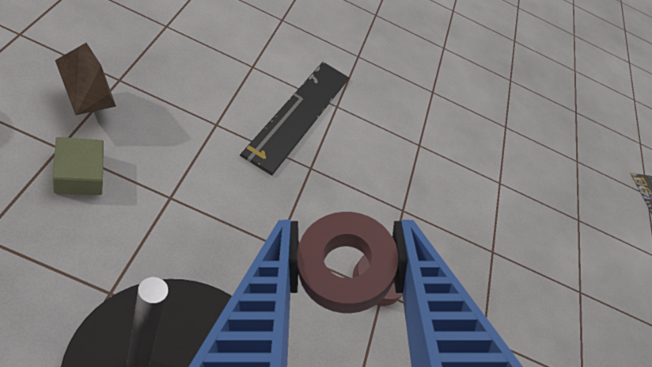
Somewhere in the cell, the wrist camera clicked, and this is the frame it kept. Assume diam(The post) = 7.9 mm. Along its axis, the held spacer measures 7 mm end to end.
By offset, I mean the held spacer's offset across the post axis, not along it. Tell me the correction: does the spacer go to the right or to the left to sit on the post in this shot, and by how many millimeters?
To the left, 44.2 millimeters

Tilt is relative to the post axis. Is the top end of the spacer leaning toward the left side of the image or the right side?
Left side

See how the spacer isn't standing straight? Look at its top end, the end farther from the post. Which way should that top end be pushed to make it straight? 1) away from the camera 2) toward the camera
1
